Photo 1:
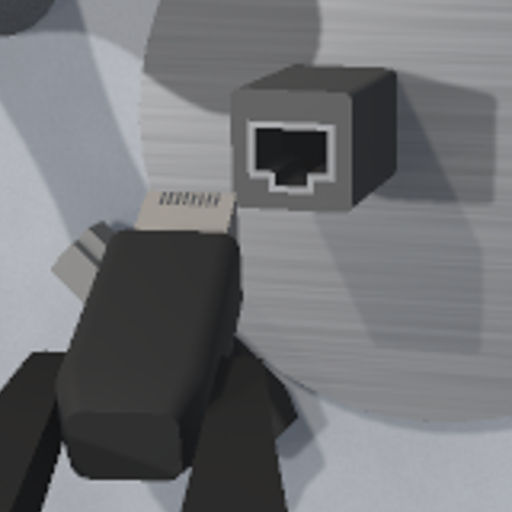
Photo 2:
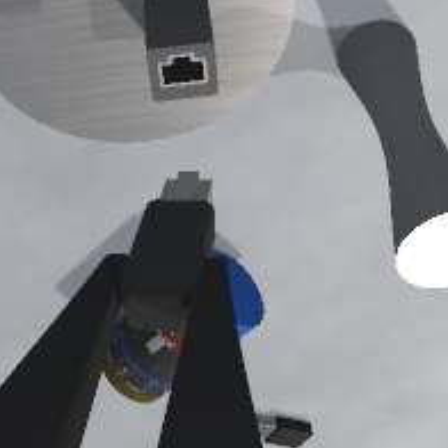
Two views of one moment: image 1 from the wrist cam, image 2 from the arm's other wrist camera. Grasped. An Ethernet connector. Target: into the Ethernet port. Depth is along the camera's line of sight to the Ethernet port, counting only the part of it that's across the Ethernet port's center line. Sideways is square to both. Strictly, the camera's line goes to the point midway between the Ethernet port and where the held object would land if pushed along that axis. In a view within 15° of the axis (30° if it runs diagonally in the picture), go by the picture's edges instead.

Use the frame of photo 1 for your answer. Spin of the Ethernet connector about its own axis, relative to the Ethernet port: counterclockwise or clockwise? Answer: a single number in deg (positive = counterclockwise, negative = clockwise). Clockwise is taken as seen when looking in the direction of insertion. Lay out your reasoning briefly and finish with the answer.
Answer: Across its tip, its midline runs from [149, 212] to [237, 214]
Matched to the Ethernet port, that would run from [149, 214] to [237, 213]
So it's rolled about 2° clockwise
Answer: -2

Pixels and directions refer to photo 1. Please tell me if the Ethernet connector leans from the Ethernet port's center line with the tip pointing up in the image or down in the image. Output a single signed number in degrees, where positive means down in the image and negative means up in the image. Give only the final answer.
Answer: -19

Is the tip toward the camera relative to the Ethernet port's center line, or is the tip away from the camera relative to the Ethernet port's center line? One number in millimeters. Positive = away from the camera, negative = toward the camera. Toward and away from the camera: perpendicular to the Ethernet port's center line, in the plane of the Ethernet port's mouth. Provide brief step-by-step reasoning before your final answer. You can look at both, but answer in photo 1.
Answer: Photo 1: tip at [193, 213], Ethernet port at [291, 151]
Photo 2: tip at [190, 190], Ethernet port at [183, 72]
Let g be the gap along the axis, d the offset away from photo 1's camera, and s the offset downward in photo 1
s ≈ 0.6 mm
In photo 1 it looks 15.1 mm out along the axis: 0.33 g + 0.95 d = 15.1
In photo 2 it looks 29.4 mm out along the axis: 0.59 g - 0.44 d - 0.68 s = 29.4
Solving: g = 49.5 mm, d = -1.3 mm
Answer: -1.3

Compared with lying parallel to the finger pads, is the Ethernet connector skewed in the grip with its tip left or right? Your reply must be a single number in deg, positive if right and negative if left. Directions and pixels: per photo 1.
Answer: 0
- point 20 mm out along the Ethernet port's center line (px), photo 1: [252, 173]
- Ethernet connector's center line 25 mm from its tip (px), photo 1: [164, 313]
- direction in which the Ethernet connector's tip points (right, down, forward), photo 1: [0.03, -0.52, 0.85]
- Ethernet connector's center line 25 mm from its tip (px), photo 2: [174, 243]
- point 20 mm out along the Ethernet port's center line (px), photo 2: [187, 115]
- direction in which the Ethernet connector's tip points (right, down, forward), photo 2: [0.03, -0.52, 0.85]
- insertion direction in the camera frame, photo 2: [-0.16, -0.73, 0.67]
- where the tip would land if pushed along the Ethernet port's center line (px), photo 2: [178, 73]
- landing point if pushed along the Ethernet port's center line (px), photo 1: [298, 150]

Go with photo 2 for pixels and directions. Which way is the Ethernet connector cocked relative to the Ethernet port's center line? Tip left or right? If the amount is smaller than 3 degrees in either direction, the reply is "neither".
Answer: right

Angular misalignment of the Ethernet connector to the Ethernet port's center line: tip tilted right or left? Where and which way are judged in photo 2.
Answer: right
